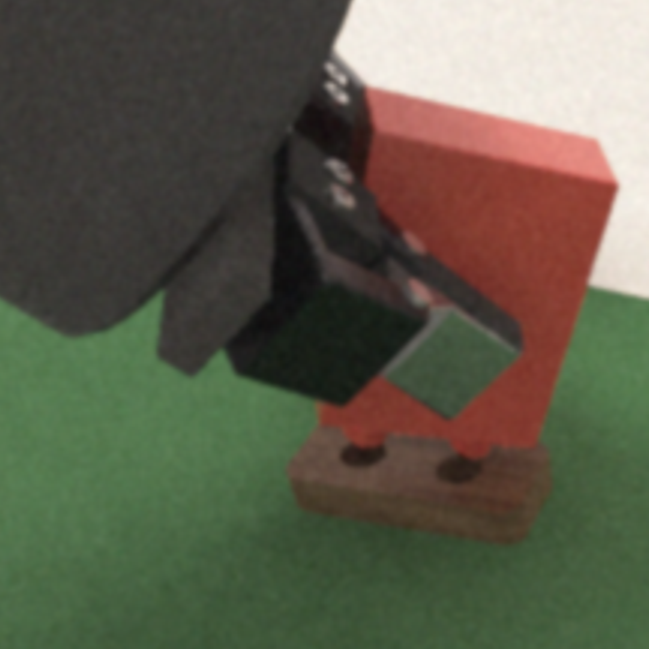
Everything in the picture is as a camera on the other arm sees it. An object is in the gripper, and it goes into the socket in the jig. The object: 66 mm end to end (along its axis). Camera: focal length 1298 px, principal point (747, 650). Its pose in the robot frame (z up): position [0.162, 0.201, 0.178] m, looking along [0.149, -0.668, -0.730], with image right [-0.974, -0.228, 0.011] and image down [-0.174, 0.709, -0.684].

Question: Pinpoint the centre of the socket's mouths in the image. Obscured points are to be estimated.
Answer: (411, 461)

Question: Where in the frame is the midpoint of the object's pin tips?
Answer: (417, 441)

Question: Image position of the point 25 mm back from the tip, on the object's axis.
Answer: (443, 337)

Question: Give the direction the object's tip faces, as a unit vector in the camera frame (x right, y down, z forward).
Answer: [-0.36, 0.69, 0.63]

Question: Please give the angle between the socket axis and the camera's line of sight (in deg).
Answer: 53

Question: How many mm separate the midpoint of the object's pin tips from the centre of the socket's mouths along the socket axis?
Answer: 5.5 mm

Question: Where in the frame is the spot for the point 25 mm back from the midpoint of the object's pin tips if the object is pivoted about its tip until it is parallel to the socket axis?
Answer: (393, 334)

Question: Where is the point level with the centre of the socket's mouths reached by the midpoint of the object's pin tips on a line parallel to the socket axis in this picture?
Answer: (421, 462)

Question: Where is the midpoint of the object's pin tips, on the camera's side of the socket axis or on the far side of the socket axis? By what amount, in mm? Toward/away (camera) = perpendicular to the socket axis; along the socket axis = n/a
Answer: 1.1 mm to the camera's side

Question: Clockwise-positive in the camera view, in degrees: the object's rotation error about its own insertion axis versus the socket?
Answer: -31°

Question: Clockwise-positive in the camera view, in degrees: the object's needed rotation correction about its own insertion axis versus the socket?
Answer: 31°

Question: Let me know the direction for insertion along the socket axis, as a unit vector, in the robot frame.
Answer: [0.00, 0.00, -1.00]

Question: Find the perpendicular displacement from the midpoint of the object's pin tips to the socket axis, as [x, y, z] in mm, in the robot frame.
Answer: [2.3, 0.1, 0.0]

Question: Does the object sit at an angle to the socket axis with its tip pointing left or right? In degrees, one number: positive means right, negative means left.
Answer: -21

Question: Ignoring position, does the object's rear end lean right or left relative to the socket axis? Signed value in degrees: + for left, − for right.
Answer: -21

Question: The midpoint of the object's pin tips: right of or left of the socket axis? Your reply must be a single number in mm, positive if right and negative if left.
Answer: 2.0

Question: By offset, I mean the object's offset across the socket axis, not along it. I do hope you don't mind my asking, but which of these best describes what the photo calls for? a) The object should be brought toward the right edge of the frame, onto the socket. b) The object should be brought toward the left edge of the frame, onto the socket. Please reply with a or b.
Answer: b

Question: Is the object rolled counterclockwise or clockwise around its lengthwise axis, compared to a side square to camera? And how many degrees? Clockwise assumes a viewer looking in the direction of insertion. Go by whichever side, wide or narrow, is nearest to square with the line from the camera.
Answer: 16 deg counterclockwise

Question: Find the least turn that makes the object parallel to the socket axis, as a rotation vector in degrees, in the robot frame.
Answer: [-9, 19, 0]
